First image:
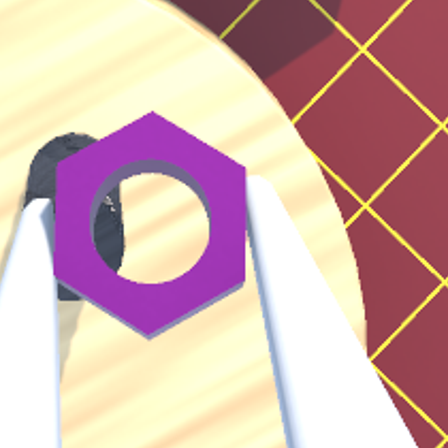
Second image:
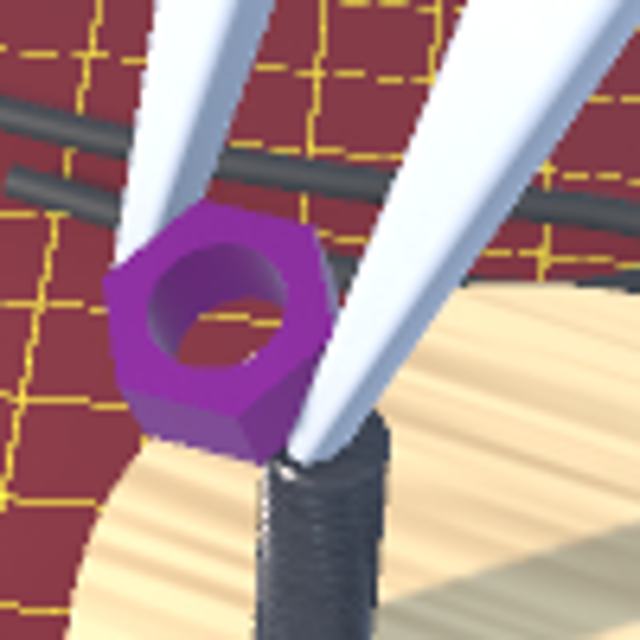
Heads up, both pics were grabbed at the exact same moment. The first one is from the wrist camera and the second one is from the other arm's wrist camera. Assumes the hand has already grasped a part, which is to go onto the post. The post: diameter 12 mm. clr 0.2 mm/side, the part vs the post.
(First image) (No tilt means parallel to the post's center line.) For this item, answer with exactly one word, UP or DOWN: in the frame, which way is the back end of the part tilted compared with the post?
UP

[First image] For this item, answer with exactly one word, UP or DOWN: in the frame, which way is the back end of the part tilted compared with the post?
UP

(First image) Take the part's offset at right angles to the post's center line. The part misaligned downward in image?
No

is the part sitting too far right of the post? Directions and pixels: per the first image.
yes

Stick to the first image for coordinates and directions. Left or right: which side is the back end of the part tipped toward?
Left
